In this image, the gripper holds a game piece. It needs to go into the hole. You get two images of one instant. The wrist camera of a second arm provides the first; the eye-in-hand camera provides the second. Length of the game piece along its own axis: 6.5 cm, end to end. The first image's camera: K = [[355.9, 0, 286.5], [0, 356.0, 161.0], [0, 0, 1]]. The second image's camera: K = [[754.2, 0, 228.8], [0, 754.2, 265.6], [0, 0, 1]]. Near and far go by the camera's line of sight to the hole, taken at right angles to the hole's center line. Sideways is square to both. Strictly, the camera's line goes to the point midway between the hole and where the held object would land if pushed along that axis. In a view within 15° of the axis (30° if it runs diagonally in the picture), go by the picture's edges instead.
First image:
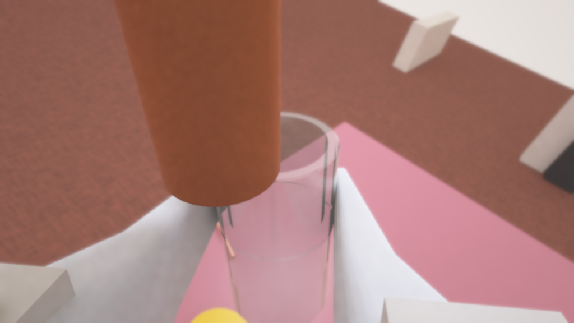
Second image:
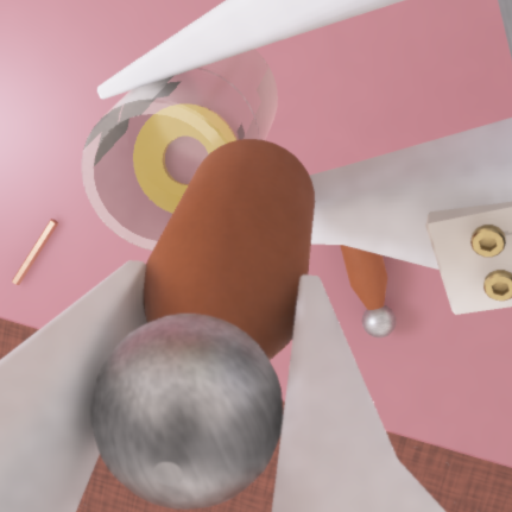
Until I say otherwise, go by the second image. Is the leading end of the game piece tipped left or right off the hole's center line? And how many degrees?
Left, 1 degree
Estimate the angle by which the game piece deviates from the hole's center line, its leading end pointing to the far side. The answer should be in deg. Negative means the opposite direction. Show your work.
Leading end at (252, 198)
50 mm back along its center line: (199, 371)
If it were straight, that would be at (178, 391)
The difference has a component of 26.9 px to the near side
At about 7.56 px/mm, that's 26.9 / 7.56 = 3.6 mm
Its rear end leans asin(3.6 / 50) = 4° that way, so its leading end points to the far side
Final answer: 4
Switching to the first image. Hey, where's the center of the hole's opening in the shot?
(273, 140)
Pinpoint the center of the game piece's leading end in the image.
(222, 167)
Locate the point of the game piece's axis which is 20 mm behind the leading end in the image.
(207, 55)
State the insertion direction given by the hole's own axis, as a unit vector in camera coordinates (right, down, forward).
[0.02, 0.82, 0.57]
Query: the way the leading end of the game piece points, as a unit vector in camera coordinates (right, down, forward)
[-0.01, 0.79, 0.62]
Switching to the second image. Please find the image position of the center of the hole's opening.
(159, 180)
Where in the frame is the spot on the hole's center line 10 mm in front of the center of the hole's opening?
(142, 205)
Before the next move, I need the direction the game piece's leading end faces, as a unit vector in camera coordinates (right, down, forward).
[0.14, -0.43, 0.89]
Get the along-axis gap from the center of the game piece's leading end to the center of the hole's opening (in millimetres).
3.3 mm
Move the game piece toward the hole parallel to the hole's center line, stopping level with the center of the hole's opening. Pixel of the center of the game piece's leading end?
(255, 190)
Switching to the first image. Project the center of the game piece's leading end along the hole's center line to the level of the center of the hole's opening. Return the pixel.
(224, 182)
